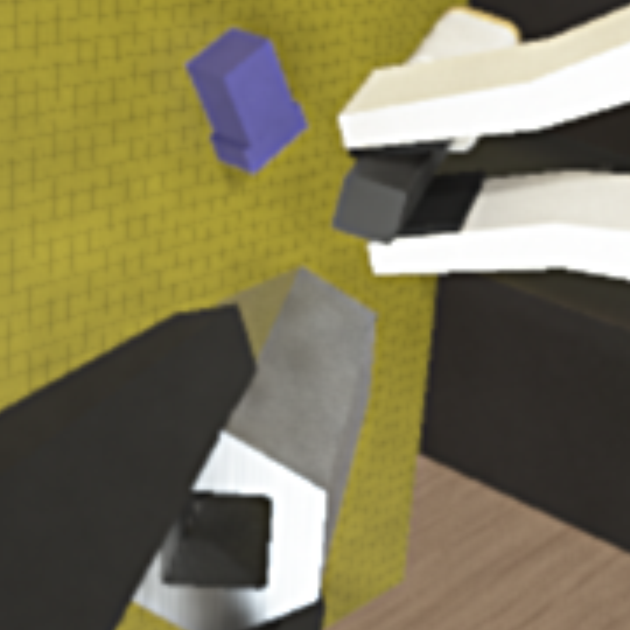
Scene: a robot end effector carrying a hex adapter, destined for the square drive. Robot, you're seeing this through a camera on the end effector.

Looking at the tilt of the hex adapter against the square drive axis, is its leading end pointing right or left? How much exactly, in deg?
10° left

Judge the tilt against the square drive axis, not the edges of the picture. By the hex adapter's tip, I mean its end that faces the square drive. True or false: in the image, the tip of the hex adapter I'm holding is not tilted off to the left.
False

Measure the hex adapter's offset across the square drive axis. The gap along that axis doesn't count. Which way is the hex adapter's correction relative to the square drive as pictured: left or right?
Left

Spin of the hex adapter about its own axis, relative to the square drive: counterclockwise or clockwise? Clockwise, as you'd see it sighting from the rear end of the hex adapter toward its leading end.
counterclockwise

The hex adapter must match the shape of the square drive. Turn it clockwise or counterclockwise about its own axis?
clockwise

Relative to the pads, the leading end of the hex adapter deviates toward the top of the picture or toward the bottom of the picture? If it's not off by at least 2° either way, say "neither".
down

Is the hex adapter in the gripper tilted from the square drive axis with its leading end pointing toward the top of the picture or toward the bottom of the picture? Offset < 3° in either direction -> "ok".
down

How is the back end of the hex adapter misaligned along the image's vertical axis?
Tilted up

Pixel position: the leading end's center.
x=295, y=348

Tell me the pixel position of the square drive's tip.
x=368, y=210

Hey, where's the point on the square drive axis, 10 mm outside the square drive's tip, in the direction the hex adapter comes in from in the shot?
x=350, y=238

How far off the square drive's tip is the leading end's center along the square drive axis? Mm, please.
41.0 mm

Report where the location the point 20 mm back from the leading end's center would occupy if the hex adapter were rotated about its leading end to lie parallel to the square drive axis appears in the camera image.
x=239, y=434

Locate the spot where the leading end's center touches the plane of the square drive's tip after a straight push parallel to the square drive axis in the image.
x=381, y=215

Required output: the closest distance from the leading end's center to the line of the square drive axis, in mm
1.9
